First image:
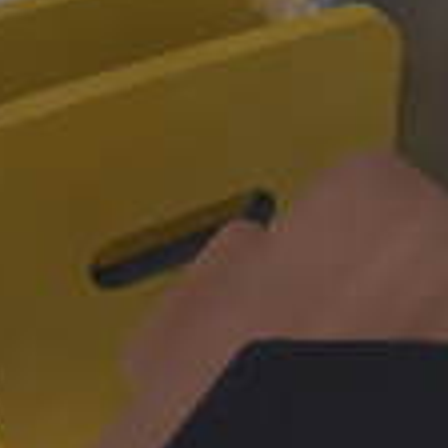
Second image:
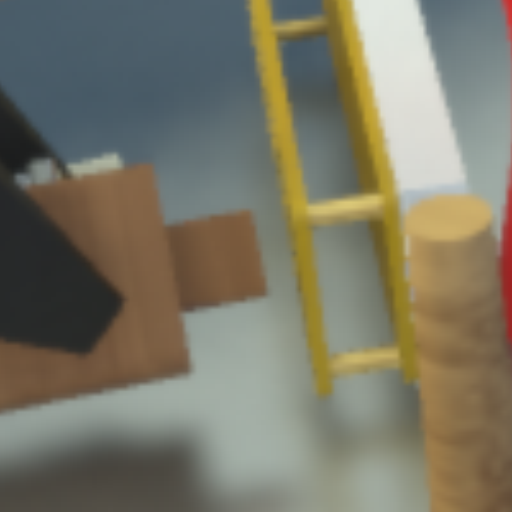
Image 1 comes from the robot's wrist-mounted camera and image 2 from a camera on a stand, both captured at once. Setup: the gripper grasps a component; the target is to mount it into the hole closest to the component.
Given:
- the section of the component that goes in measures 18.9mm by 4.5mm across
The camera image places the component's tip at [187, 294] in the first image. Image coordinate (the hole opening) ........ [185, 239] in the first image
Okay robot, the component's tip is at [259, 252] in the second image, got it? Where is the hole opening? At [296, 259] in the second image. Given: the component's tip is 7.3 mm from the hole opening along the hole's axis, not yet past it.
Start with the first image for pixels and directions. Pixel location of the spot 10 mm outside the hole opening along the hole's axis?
[232, 300]
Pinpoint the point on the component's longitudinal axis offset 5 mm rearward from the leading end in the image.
[211, 325]
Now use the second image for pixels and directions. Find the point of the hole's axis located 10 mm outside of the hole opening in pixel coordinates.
[248, 267]
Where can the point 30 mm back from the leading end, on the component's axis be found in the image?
[116, 280]
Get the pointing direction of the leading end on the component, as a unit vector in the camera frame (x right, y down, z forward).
[0.96, -0.18, 0.22]
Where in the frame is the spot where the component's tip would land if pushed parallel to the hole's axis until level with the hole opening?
[294, 246]
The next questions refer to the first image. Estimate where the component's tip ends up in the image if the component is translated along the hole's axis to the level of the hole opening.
[155, 249]
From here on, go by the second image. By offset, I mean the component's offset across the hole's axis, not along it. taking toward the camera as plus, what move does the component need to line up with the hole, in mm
-2 mm
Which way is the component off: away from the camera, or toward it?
toward
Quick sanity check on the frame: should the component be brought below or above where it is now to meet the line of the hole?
Below
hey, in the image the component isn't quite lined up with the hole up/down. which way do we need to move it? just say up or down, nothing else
down
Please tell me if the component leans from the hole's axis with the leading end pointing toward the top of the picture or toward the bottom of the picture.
up
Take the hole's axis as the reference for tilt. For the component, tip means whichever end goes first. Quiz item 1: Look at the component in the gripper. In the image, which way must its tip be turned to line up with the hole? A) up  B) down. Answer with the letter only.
B
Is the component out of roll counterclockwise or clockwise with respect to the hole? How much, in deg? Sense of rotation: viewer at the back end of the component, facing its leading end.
counterclockwise, 38 degrees
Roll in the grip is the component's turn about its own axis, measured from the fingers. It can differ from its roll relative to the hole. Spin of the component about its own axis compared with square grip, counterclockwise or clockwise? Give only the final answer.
counterclockwise
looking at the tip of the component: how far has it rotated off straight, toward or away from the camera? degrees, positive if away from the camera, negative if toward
+2°
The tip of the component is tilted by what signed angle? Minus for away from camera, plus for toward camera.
-2°
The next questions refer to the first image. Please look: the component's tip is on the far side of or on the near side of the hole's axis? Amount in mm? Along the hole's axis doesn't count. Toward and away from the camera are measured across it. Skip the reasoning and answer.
near side, 1 mm
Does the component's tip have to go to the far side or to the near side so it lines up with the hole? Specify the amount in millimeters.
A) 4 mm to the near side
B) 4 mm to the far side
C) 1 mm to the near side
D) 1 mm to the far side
D
